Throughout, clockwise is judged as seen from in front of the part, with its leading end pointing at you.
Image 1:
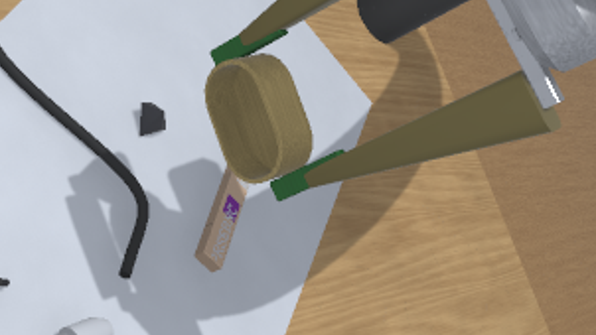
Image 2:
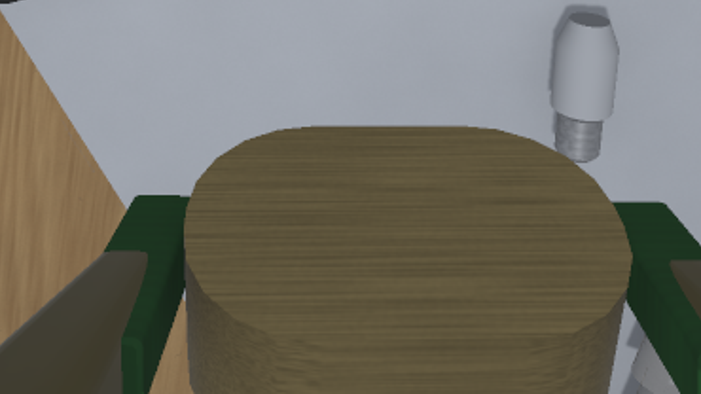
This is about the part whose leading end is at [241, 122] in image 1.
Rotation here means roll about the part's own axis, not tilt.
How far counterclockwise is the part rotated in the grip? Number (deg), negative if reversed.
-4.2
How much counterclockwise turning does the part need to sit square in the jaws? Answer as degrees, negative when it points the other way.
4.2
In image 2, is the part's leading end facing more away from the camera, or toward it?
away
